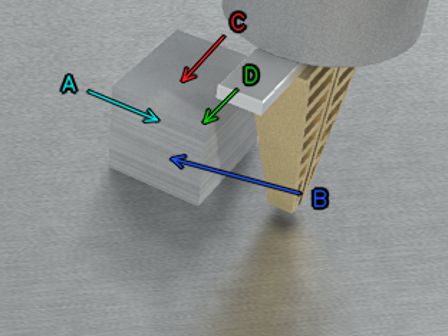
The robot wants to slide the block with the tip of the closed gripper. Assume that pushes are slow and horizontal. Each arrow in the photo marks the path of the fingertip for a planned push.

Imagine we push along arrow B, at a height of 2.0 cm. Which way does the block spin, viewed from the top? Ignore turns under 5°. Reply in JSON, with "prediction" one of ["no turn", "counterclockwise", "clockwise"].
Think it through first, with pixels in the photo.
The push goes from (299, 193) to (172, 158).
In the photo, it goes mostly left.
The center of mass is at (187, 115). Projected to the push's height, it's at (187, 120).
The push's line passes below the center of mass.
Pushing left, below the center of mass, turns it clockwise.
Answer: {"prediction": "clockwise"}
